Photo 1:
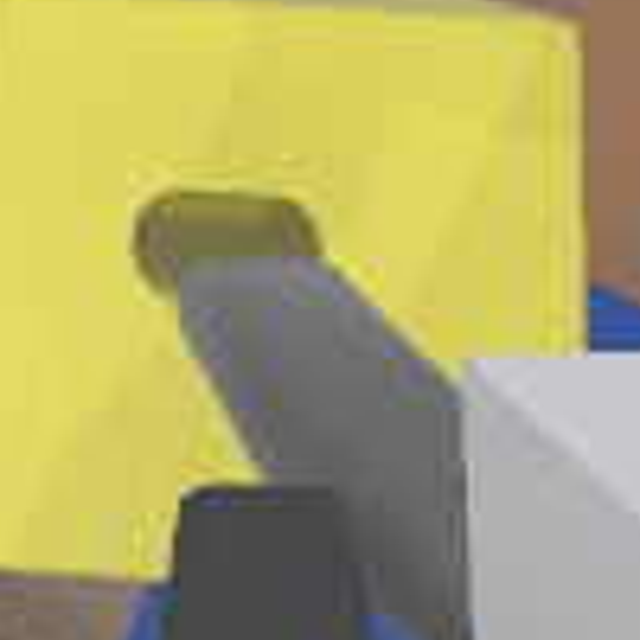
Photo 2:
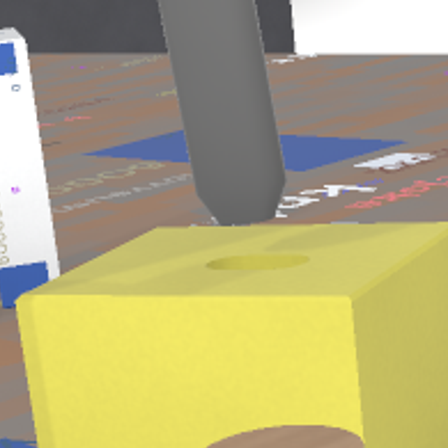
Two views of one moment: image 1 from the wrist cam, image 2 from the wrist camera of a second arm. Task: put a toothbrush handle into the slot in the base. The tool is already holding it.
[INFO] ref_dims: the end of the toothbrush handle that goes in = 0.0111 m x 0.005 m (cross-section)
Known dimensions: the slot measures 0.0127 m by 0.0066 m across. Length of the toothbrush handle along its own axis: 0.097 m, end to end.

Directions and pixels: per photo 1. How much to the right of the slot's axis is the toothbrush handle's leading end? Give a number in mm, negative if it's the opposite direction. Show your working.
Leading end at (253, 291), slot at (226, 246)
Gap along the axis ≈ 4.4 mm
Pushed straight in, it lands at (249, 279)
Its miss has a component of 22.3 px to the right
Scale that way ≈ 15.09 px/mm
Offset = 22.3 / 15.09 = 1.5 mm
=> 1.5

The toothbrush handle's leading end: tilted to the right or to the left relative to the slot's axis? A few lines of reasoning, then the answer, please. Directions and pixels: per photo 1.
Leading end at (253, 291)
50 mm back along its center line: (438, 534)
If it were straight, that would be at (330, 530)
The difference has a component of 108.9 px to the right
At about 25.09 px/mm, that's 108.9 / 25.09 = 4.3 mm
Its back end leans asin(4.3 / 50) = 5° that way, so its leading end points to the left
=> left

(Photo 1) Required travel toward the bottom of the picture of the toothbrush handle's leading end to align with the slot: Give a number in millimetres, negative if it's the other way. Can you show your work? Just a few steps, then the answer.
Leading end at (253, 291), slot at (226, 246)
Gap along the axis ≈ 4.4 mm
Pushed straight in, it lands at (249, 279)
Its miss has a component of 32.4 px toward the bottom of the picture
Scale that way ≈ 16.87 px/mm
Offset = 32.4 / 16.87 = 1.9 mm
=> -1.9
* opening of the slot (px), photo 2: (257, 262)
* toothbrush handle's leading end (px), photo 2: (247, 221)
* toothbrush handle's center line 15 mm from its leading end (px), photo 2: (223, 91)
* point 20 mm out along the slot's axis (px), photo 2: (238, 86)
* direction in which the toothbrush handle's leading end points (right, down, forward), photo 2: [0.20, 0.93, 0.31]
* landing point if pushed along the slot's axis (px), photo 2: (251, 258)
